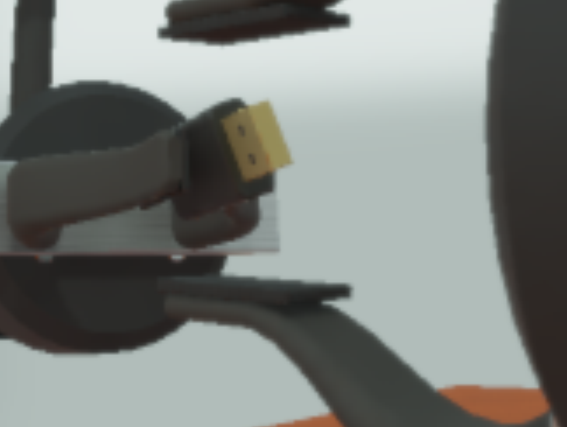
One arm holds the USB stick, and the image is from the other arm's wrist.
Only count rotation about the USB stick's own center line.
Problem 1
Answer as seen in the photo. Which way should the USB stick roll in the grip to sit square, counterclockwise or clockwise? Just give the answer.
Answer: Clockwise
